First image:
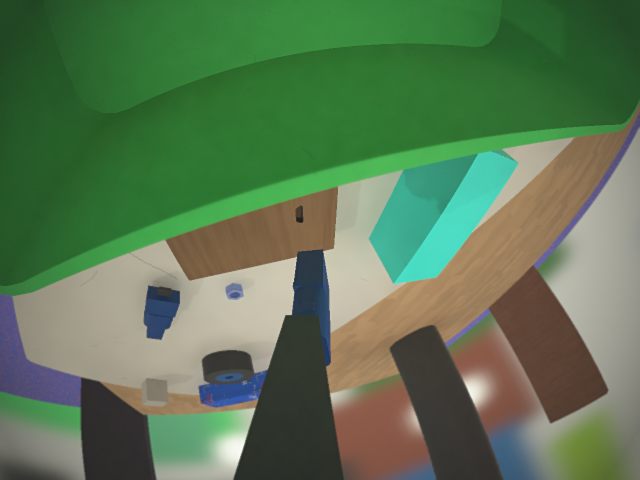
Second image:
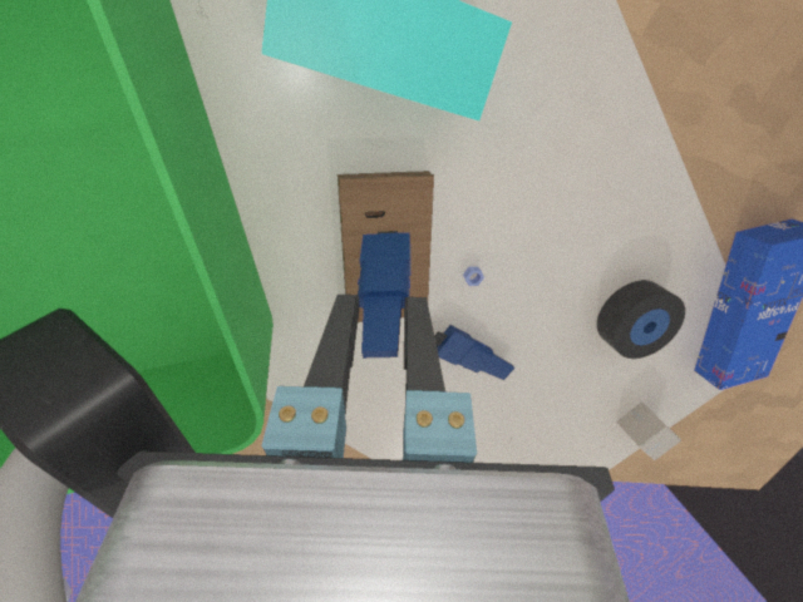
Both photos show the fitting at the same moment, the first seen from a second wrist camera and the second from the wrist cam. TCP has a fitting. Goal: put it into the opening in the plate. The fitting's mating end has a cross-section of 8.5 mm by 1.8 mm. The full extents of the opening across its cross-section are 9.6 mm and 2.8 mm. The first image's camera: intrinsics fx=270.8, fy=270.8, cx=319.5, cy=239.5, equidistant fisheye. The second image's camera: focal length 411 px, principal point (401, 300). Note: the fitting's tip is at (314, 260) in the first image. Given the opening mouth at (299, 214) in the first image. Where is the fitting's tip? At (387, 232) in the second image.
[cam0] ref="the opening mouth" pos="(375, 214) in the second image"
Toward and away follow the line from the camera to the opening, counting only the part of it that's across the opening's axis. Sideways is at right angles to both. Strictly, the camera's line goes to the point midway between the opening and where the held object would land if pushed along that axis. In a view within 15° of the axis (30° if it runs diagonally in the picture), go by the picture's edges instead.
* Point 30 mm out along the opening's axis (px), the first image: (320, 270)
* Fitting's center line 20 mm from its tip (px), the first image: (313, 301)
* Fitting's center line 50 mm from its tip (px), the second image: (381, 326)
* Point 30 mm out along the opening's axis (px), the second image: (386, 237)
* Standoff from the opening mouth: 24.0 mm
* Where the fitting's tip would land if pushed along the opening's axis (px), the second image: (378, 214)
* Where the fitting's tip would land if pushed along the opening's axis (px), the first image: (299, 217)

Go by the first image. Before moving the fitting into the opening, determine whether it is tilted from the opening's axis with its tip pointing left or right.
Right

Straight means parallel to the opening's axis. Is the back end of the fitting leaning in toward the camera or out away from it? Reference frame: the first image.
toward

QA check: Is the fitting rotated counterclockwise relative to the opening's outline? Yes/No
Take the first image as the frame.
Yes
